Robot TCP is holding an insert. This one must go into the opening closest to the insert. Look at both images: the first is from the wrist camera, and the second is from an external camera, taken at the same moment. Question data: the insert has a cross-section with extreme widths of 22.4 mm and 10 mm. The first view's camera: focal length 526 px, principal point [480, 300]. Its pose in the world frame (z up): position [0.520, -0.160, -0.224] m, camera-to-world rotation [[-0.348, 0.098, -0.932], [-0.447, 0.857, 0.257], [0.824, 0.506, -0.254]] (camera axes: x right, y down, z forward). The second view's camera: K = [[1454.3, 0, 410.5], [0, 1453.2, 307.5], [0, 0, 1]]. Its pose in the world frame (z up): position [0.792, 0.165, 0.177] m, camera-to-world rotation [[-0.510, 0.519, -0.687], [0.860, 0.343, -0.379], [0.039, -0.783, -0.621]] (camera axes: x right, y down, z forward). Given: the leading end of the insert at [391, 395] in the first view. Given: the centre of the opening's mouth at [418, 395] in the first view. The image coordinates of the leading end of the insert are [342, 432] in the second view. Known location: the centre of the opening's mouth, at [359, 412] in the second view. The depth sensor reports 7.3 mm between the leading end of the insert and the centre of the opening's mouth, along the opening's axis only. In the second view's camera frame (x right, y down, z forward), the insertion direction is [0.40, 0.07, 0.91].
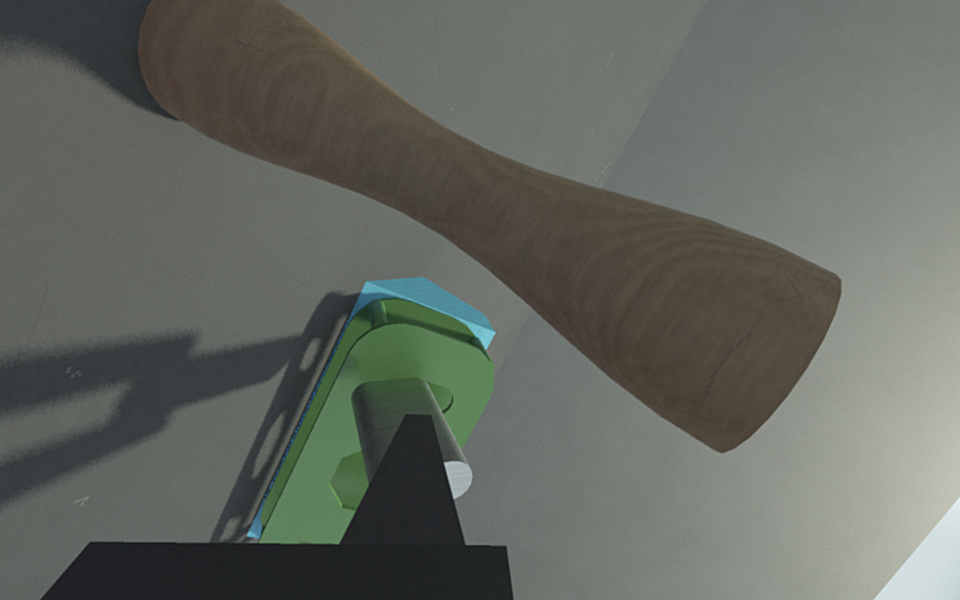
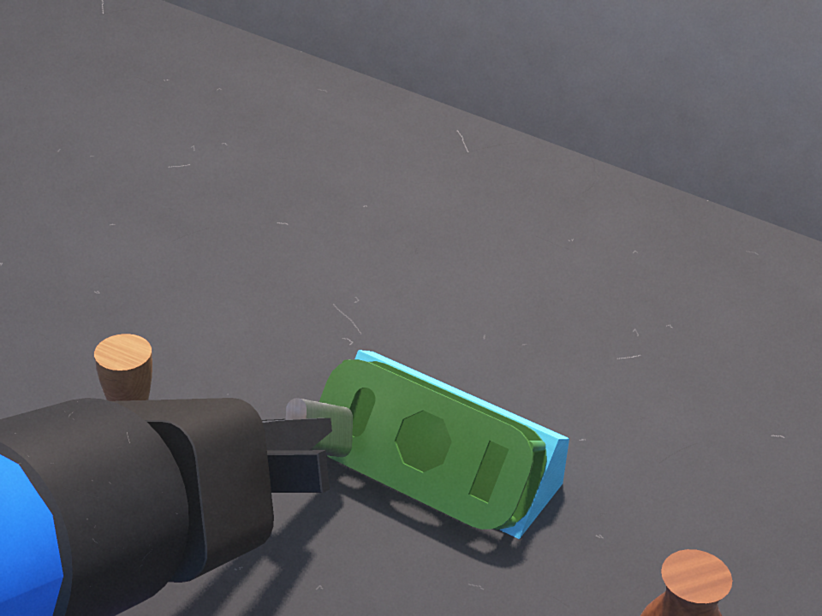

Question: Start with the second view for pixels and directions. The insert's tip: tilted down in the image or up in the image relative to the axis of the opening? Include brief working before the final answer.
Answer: Tip at [342, 432]
10 mm back along its center line: [331, 430]
If it were straight, that would be at [332, 432]
The difference has a component of 1.9 px up in the image
At about 2.29 px/mm, that's 1.9 / 2.29 = 0.8 mm
Its tail end leans asin(0.8 / 10) = 5° that way, so its tip points down in the image
Final answer: down
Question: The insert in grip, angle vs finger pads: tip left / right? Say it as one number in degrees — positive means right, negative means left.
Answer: 0
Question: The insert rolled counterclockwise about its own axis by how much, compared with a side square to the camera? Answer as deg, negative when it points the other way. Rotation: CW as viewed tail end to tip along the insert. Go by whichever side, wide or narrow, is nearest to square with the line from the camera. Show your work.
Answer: Across its tip, its midline runs from [341, 456] to [343, 407]
Square to the camera, that would run from [338, 456] to [346, 407]
So it's rolled about 9° counterclockwise
Final answer: 9
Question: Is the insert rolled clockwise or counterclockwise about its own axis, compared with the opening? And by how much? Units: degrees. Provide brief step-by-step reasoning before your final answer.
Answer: Across its tip, its midline runs from [341, 456] to [343, 407]
Matched to the opening, that would run from [333, 454] to [351, 409]
So it's rolled about 24° counterclockwise
Final answer: 24 degrees counterclockwise
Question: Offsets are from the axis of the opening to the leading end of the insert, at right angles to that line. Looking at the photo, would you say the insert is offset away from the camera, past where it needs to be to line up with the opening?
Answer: Yes
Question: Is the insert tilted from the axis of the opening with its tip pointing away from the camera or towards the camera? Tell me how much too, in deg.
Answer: 3 degrees towards
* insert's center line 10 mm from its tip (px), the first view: [397, 413]
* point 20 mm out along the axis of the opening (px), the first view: [427, 434]
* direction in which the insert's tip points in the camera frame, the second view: [0.44, 0.15, 0.88]
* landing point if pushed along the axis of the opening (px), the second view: [349, 432]
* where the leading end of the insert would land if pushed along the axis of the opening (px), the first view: [389, 382]
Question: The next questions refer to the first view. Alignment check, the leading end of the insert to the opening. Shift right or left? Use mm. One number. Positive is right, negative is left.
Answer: 7.6
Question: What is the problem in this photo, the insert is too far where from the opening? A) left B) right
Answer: A
